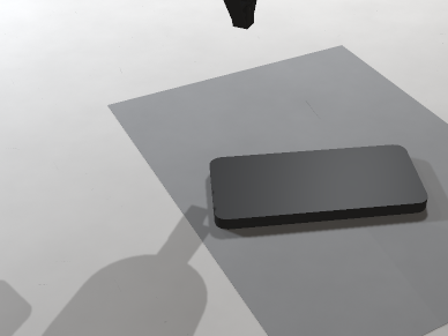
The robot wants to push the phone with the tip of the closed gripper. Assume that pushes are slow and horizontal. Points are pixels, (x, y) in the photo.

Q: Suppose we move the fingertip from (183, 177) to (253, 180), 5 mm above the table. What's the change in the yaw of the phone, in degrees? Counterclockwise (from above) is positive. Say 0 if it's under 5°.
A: 0
